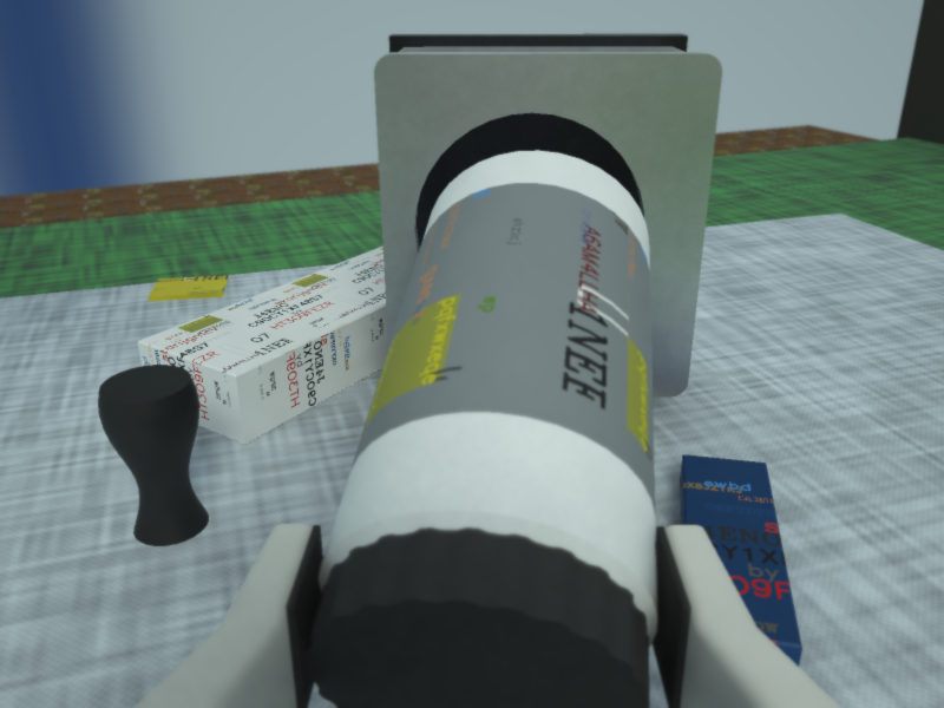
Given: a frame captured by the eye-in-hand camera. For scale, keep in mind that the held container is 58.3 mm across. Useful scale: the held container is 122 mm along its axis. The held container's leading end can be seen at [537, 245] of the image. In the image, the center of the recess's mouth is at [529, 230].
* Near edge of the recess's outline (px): [510, 115]
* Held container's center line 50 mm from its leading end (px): [518, 377]
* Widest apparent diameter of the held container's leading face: 205 px
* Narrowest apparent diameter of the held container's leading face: 167 px
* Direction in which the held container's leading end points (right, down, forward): [0.13, -0.68, 0.72]
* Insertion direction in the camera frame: [0.01, -0.41, 0.91]
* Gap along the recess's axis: 1.34 cm
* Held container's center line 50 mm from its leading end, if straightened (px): [549, 315]
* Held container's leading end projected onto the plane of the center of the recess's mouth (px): [534, 230]

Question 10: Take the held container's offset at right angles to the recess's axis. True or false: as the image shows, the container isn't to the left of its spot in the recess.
True

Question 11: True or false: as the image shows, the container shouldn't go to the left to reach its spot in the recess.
False

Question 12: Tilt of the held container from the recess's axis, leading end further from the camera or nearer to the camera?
Nearer

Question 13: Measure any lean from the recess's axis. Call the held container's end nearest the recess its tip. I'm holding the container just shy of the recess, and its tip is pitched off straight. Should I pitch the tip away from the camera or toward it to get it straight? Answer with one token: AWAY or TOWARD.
AWAY

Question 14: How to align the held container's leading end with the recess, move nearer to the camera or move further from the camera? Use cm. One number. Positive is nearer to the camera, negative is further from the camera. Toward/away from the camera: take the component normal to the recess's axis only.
0.03

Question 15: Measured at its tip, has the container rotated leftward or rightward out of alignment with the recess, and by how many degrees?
Rightward, 10°
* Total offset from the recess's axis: 0.14 cm
